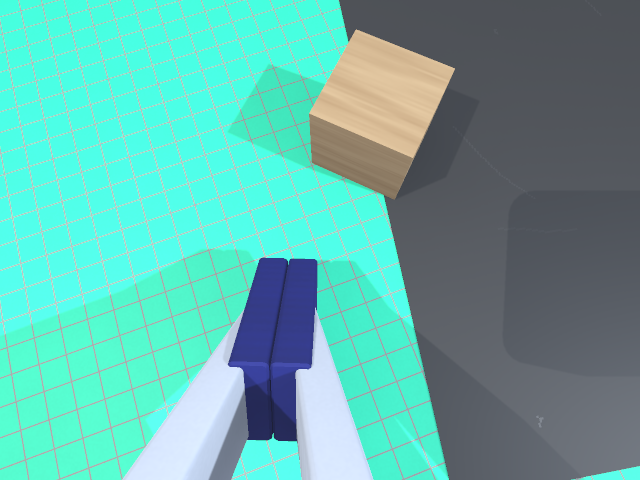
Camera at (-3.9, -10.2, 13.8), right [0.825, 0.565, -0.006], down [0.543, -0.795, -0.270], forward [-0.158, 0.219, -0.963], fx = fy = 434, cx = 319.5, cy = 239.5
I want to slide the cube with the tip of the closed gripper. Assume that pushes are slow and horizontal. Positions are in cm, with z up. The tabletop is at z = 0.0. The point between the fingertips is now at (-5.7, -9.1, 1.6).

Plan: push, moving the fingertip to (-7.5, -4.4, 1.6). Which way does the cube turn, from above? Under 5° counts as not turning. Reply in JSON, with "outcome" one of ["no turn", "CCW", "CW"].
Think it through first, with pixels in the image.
The push goes from (289, 290) to (329, 134).
In the image, it goes mostly up.
The center of mass is at (376, 120).
The push's line passes left of the center of mass.
Pushing up, left of the center of mass, turns it clockwise.
Answer: {"outcome": "CW"}
